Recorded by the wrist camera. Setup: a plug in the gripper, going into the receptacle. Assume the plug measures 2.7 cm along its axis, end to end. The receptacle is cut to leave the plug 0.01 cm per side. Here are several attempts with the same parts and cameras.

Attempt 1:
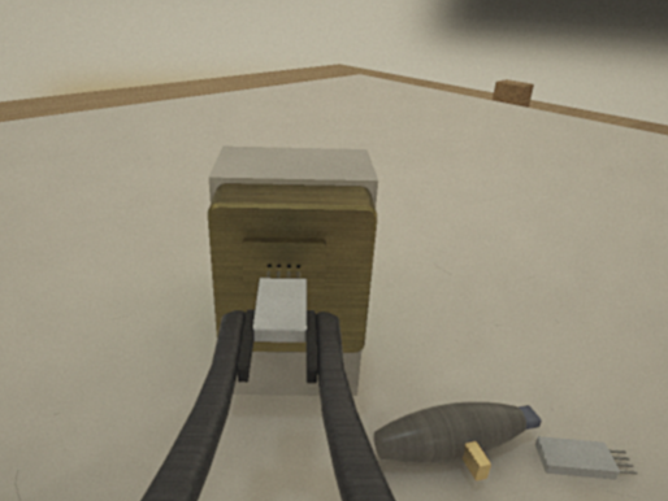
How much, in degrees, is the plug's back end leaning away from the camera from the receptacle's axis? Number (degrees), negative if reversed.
0

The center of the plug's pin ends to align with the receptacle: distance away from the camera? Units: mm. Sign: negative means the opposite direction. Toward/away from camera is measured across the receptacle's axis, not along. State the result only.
0.0

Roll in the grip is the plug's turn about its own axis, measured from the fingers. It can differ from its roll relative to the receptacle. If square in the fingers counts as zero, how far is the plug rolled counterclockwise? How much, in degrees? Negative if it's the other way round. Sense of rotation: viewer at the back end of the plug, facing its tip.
0
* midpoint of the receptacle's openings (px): [284, 266]
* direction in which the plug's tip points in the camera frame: [-0.01, -0.50, 0.87]

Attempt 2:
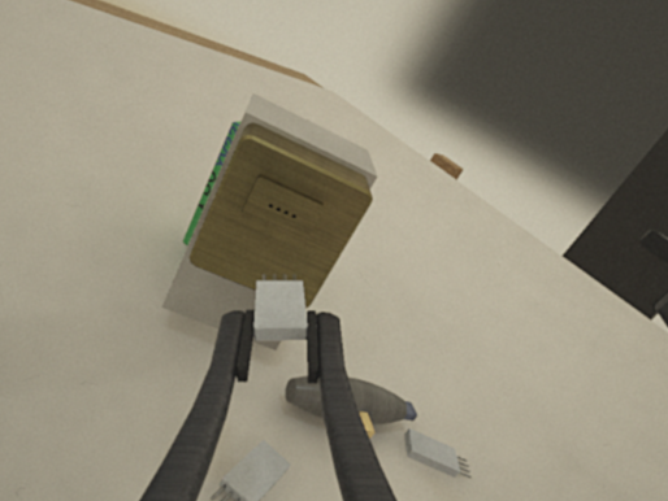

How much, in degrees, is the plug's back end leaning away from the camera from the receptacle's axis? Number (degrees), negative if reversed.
-3

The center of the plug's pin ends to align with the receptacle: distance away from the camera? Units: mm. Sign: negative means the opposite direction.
-5.8

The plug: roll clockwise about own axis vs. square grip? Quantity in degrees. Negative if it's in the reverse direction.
0
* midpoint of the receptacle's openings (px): [282, 211]
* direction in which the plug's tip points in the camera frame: [-0.06, -0.45, 0.89]

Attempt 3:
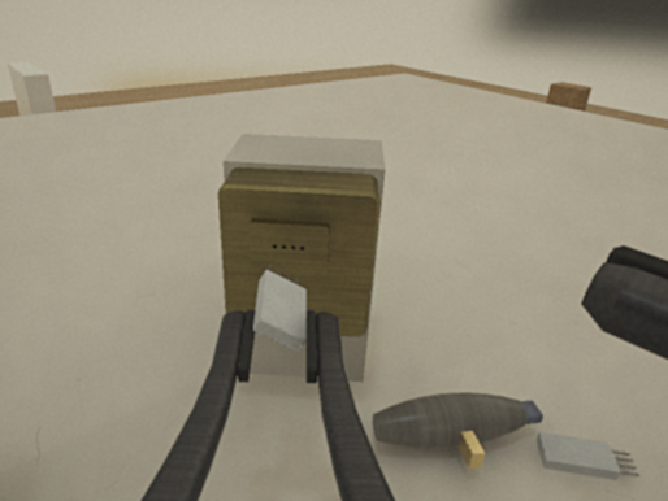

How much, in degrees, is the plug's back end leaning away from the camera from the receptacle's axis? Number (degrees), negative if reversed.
-1

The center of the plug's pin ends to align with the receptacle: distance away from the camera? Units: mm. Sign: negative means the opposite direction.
-1.3

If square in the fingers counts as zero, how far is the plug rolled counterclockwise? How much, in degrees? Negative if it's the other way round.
-29
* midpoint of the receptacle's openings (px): [288, 247]
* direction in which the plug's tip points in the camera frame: [-0.01, -0.50, 0.87]

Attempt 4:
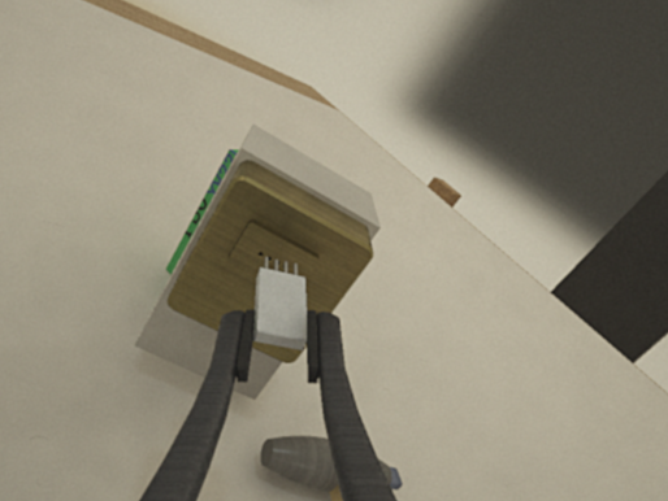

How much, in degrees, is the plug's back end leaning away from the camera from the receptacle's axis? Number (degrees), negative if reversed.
11

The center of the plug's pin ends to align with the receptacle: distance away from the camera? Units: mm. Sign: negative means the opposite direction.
4.6

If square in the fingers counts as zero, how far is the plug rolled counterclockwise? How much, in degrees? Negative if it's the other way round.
-17
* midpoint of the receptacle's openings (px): [273, 261]
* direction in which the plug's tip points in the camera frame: [-0.03, -0.64, 0.76]

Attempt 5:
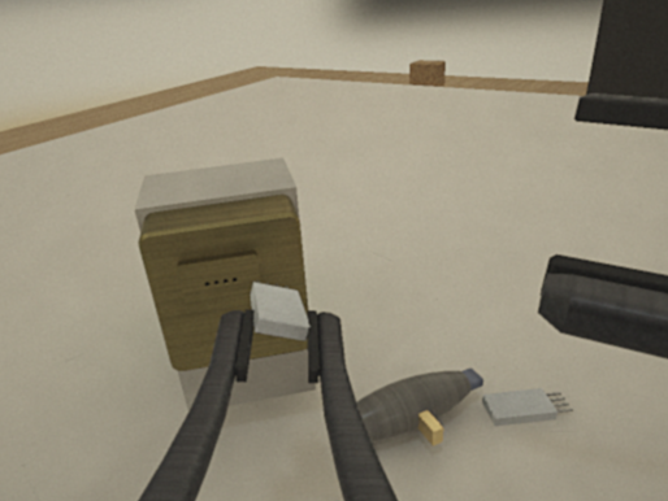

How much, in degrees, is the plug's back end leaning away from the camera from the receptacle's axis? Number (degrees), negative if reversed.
-9

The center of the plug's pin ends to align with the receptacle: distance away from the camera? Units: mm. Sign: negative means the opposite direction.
3.0

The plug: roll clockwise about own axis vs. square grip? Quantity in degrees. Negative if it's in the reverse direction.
14
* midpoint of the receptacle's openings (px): [221, 282]
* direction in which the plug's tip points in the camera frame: [-0.15, -0.33, 0.93]

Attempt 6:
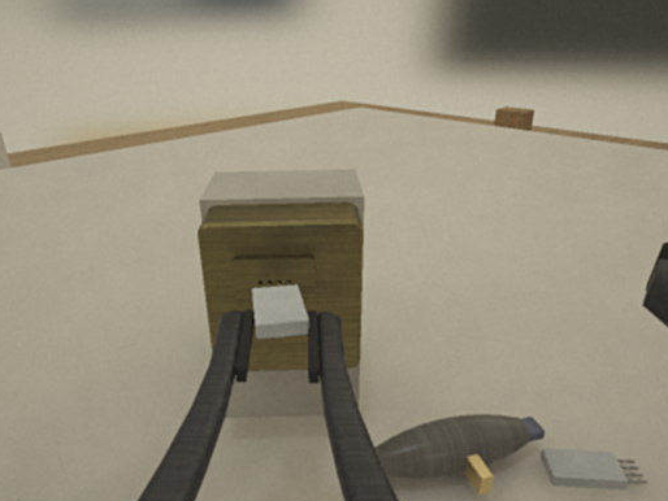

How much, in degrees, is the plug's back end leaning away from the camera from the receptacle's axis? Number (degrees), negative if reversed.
-8

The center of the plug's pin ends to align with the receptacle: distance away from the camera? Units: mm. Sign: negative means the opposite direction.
1.3

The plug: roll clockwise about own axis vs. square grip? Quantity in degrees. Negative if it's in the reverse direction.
-3
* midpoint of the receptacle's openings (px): [274, 282]
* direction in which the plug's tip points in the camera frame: [-0.13, -0.33, 0.94]

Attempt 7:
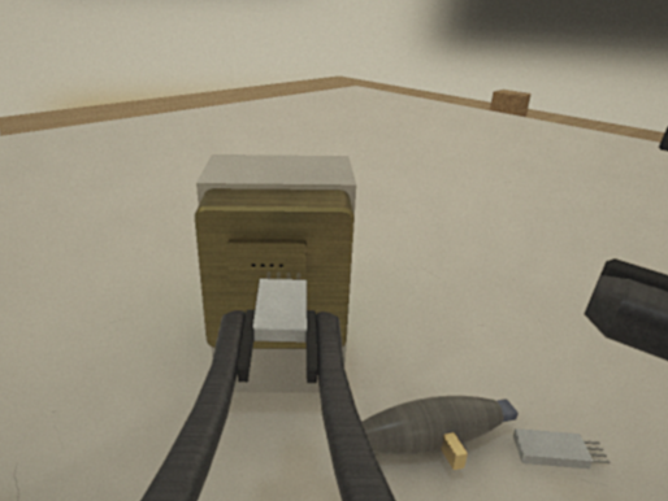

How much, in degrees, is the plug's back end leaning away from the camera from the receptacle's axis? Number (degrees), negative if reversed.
0

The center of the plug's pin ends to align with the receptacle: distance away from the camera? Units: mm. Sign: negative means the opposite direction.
3.8

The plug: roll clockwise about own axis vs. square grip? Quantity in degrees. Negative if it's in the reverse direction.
1
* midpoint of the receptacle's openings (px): [267, 266]
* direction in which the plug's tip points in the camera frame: [-0.01, -0.48, 0.88]

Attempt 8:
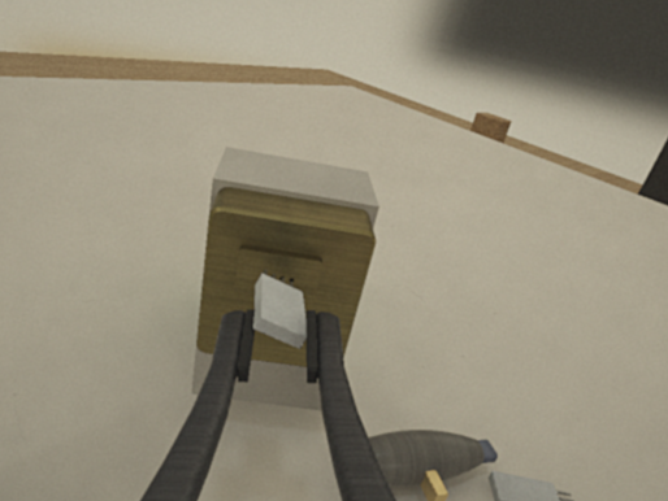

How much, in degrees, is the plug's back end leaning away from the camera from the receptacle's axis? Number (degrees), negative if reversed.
-5

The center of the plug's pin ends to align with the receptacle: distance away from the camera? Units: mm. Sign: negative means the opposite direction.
1.5

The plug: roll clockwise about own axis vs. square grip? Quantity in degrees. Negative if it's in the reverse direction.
28
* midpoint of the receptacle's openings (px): [277, 278]
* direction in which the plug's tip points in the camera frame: [-0.07, -0.43, 0.90]
